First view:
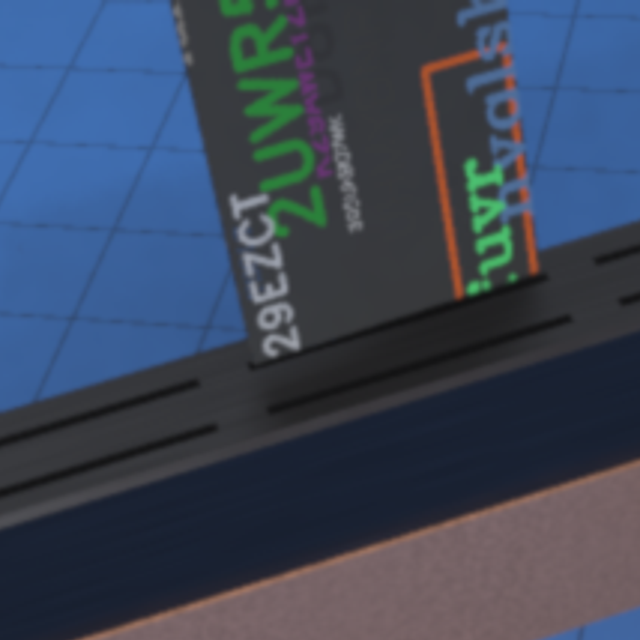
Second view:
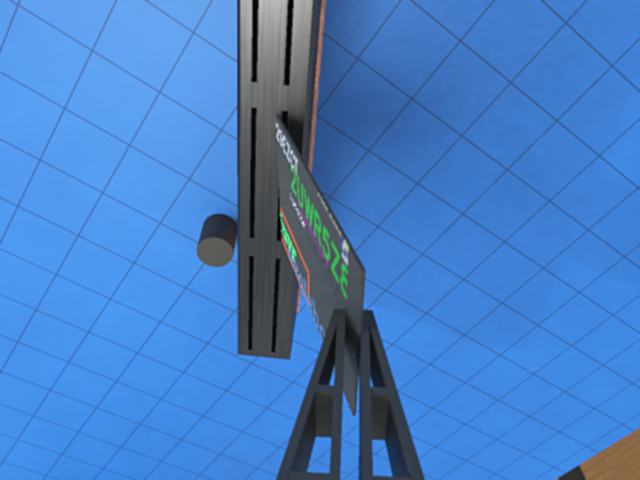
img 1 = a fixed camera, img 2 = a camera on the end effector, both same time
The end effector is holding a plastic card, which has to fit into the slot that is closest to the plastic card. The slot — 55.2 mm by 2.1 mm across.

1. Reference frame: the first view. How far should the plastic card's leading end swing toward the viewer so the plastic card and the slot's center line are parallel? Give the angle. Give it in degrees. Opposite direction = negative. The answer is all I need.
-20
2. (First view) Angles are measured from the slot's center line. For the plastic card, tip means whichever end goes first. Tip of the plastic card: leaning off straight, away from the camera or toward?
Toward
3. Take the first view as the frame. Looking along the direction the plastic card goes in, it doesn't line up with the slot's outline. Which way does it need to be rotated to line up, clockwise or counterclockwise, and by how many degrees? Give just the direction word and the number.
clockwise 5
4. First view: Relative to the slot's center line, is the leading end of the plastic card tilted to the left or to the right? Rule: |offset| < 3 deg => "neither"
Right
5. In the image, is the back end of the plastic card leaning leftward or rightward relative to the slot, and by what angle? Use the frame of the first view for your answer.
Leftward, 4°
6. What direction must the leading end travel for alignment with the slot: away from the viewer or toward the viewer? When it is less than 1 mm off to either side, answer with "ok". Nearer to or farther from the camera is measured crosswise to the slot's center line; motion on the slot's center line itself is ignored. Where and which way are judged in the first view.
ok
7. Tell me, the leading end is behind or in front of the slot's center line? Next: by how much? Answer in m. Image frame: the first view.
0.0005 m in front
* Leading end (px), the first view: (399, 316)
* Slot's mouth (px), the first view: (400, 321)
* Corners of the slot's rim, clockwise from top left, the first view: (248, 362), (544, 272), (548, 280), (252, 370)
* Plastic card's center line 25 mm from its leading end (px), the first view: (374, 177)
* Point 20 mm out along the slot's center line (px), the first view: (391, 233)
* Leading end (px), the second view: (280, 182)
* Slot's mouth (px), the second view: (281, 180)
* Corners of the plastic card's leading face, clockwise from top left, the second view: (275, 118), (278, 118), (283, 236), (281, 237)
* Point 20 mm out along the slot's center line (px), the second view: (275, 208)
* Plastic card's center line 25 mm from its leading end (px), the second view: (297, 219)
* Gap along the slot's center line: 0.0016 m
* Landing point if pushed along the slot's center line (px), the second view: (280, 180)
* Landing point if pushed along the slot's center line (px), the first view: (400, 323)
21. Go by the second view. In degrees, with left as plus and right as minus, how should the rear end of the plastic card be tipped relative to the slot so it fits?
+20°
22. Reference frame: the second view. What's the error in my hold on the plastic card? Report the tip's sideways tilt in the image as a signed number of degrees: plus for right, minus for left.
-20°
